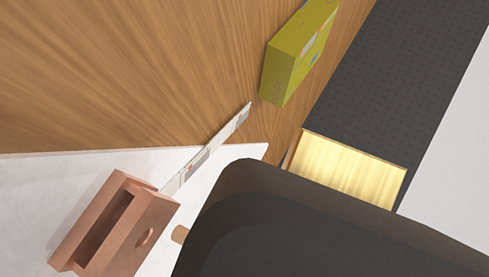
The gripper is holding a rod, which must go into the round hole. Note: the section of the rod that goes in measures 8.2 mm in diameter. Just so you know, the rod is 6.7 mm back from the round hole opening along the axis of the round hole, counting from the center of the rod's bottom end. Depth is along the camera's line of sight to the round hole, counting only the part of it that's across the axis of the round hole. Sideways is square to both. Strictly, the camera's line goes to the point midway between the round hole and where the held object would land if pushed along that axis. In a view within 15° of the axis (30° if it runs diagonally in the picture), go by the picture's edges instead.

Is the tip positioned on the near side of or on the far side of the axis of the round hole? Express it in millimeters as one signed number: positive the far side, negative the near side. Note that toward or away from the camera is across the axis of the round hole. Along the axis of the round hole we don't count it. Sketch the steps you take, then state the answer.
Tip at (175, 231), round hole at (143, 239)
Gap along the axis ≈ 6.7 mm
Pushed straight in, it lands at (164, 224)
Its miss has a component of 7.5 px to the far side
Scale that way ≈ 0.66 px/mm
Offset = 7.5 / 0.66 = 11.4 mm
Final answer: +11.4
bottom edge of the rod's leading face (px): (171, 238)
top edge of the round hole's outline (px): (151, 229)
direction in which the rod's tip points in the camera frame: [-0.89, -0.35, 0.28]
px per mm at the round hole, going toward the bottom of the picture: 2.5
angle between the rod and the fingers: 73°
